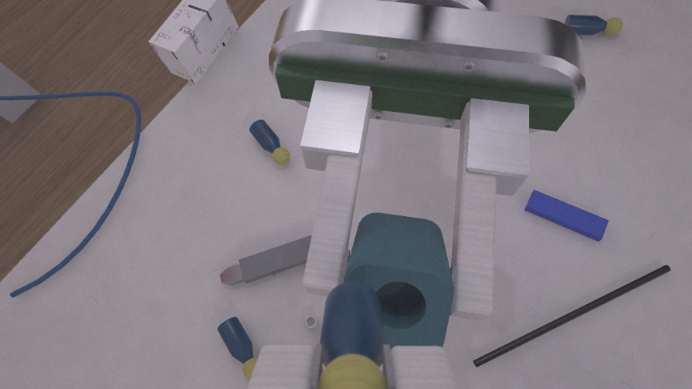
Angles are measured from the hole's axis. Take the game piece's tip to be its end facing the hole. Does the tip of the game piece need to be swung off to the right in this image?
Yes.
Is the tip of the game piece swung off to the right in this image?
No.
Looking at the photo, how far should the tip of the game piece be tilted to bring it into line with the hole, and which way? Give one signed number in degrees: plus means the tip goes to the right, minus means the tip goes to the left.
6°
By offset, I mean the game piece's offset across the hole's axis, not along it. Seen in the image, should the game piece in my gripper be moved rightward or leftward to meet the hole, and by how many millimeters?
Rightward, 14.5 mm
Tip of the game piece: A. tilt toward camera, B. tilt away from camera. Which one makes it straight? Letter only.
A
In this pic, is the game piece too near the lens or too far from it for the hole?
Too near
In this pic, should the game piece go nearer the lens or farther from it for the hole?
Farther
